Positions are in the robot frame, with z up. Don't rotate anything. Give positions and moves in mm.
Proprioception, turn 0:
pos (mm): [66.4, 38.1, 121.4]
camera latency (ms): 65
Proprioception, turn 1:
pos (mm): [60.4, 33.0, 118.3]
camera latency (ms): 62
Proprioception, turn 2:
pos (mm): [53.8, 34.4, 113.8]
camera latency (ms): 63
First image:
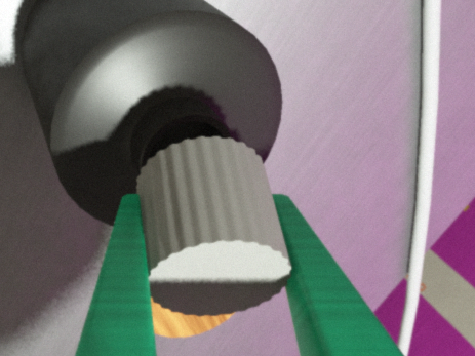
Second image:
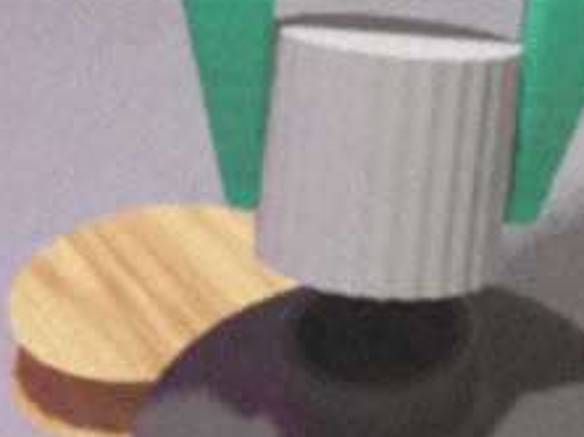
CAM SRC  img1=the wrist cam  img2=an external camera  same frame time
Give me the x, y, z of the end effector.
[53.8, 34.4, 113.8]
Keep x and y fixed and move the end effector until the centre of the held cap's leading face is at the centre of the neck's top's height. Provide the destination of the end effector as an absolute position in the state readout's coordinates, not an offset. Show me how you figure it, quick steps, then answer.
Now at [53.8, 34.4, 113.8]
Move by [0.0, 0.0, -10.9]
x: 53.8 + 0.0 = 53.8
y: 34.4 + 0.0 = 34.4
z: 113.8 - 10.9 = 102.9
Answer: [53.8, 34.4, 102.9]
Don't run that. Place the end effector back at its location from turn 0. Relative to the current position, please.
[12.6, 3.7, 7.6]
